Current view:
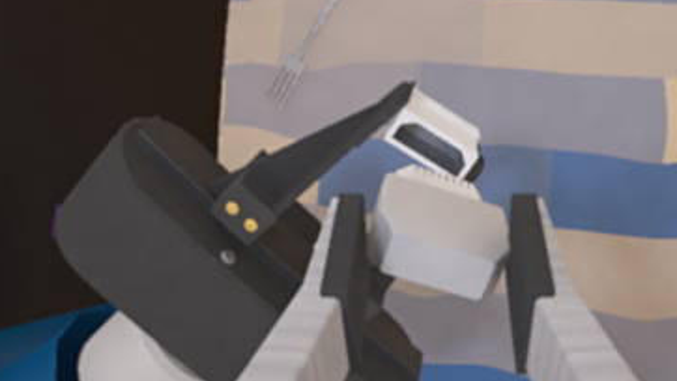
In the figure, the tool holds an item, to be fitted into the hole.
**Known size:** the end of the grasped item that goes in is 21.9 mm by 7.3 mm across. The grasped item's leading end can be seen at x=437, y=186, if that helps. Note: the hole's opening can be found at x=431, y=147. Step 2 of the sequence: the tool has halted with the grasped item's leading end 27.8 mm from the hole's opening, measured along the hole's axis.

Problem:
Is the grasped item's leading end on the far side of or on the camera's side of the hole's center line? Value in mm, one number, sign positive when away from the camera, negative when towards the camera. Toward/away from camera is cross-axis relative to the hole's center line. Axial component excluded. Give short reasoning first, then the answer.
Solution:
Tip at x=437, y=186, hole at x=431, y=147
Gap along the axis ≈ 27.8 mm
Pushed straight in, it lands at x=437, y=150
Its miss has a component of 3.6 px away from the camera
Scale that way ≈ 3.31 px/mm
Offset = 3.6 / 3.31 = 1.1 mm
Final answer: 1.1
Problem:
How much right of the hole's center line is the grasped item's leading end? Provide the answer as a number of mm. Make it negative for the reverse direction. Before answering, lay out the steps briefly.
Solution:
Tip at x=437, y=186, hole at x=431, y=147
Gap along the axis ≈ 27.8 mm
Pushed straight in, it lands at x=437, y=150
Its miss has a component of 6.3 px right
Scale that way ≈ 3.51 px/mm
Offset = 6.3 / 3.51 = 1.8 mm
Final answer: 1.8
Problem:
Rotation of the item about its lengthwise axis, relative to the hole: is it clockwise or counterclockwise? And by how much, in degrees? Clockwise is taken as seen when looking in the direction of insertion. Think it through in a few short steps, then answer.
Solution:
Across its tip, its midline runs from x=395, y=173 to x=479, y=200
Matched to the hole, that would run from x=400, y=164 to x=474, y=209
So it's rolled about 14° counterclockwise
Final answer: counterclockwise, 14 degrees
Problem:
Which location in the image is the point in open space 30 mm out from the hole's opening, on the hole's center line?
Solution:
x=430, y=186
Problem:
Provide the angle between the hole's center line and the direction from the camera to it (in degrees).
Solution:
18 degrees
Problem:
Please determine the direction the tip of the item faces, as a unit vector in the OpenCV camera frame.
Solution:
[0.00, -0.24, 0.97]
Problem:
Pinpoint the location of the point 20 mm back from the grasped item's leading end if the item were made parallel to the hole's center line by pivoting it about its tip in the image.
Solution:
x=437, y=220
